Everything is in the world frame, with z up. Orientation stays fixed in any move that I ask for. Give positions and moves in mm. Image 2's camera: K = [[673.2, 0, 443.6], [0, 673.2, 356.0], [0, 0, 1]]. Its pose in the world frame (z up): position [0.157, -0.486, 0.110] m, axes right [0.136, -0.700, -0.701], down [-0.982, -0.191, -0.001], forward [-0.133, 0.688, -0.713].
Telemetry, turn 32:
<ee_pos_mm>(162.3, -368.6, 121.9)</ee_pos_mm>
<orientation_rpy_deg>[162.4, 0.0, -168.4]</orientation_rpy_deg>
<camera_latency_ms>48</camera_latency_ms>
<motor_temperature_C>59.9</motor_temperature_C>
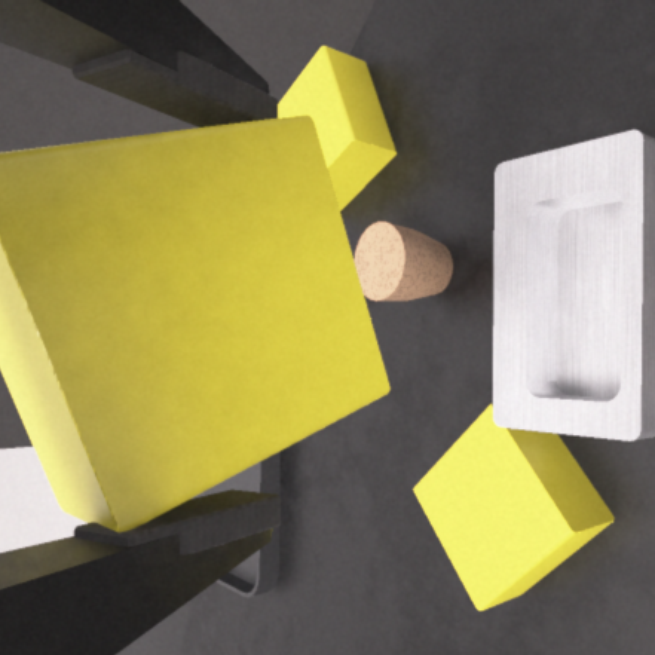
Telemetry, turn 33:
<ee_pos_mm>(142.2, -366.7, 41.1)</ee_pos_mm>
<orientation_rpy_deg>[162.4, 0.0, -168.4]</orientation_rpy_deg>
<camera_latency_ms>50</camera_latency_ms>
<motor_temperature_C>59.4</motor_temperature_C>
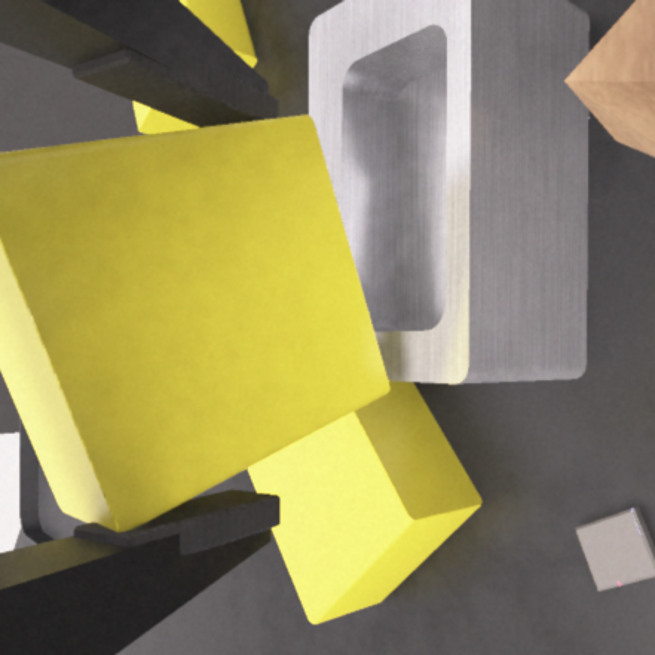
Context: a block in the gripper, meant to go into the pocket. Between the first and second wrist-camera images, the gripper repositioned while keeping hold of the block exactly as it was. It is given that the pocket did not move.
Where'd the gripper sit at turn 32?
(162.3, -368.6, 121.9)
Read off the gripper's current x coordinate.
142.2
